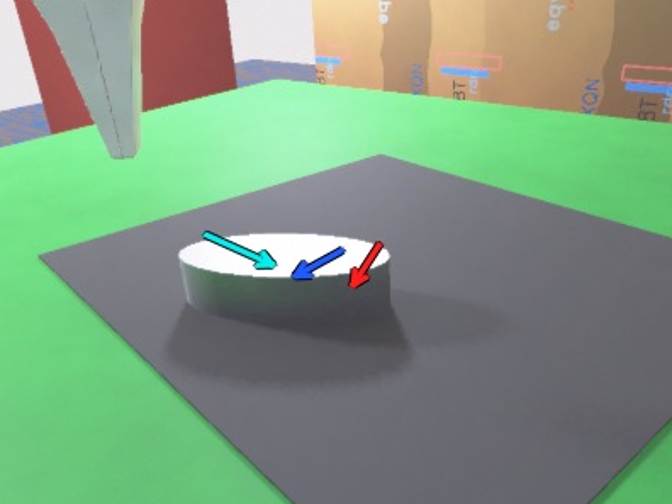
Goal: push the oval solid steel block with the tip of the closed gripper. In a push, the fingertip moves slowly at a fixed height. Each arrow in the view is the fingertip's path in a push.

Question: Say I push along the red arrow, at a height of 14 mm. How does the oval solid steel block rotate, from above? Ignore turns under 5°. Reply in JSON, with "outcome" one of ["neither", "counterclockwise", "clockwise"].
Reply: {"outcome": "clockwise"}
